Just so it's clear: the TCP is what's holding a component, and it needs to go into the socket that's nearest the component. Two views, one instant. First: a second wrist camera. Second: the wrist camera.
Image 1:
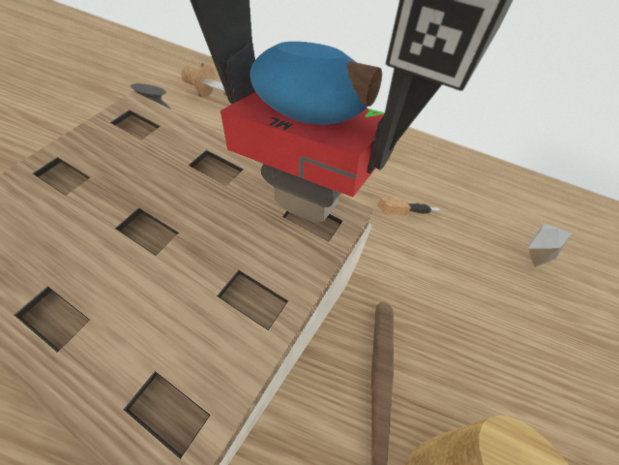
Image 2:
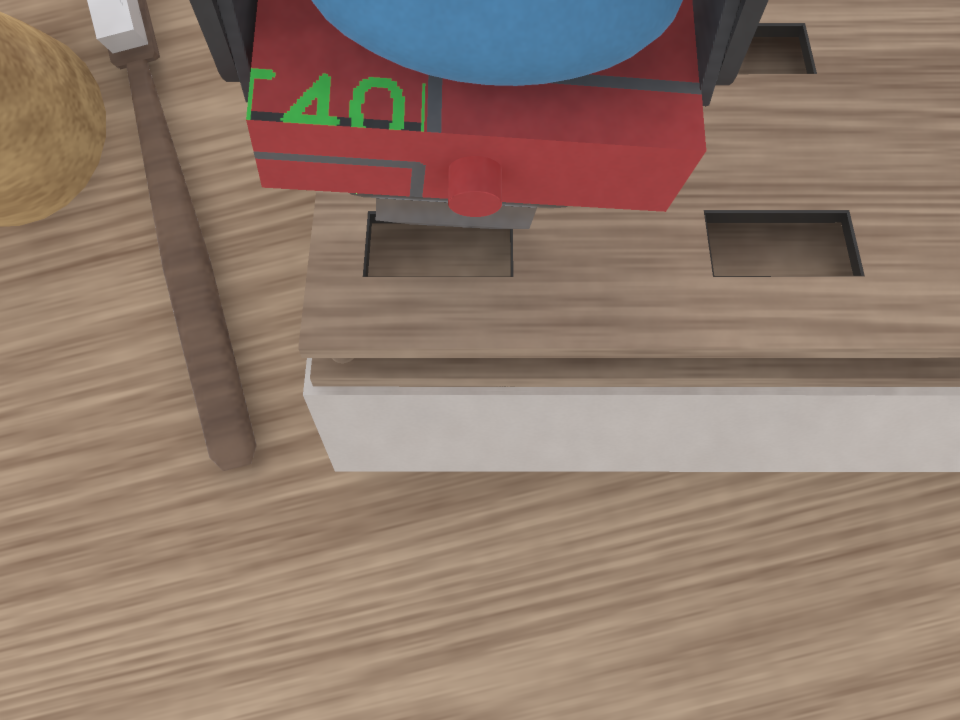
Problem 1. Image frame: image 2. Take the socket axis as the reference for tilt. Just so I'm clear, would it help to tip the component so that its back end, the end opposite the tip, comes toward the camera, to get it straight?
No

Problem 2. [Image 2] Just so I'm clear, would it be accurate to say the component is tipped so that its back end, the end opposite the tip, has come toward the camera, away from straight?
Yes

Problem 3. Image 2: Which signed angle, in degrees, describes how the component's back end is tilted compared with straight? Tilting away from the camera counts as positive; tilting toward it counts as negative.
-10°

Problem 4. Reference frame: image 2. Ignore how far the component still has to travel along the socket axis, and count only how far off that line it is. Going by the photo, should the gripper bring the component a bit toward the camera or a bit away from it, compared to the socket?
A bit toward the camera, 3 mm.

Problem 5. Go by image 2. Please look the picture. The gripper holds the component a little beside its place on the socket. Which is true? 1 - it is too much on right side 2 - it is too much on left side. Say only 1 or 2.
1

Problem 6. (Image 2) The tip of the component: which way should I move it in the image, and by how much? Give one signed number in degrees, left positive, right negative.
-6°

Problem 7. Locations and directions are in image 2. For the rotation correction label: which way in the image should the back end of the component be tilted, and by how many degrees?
Left, 6°
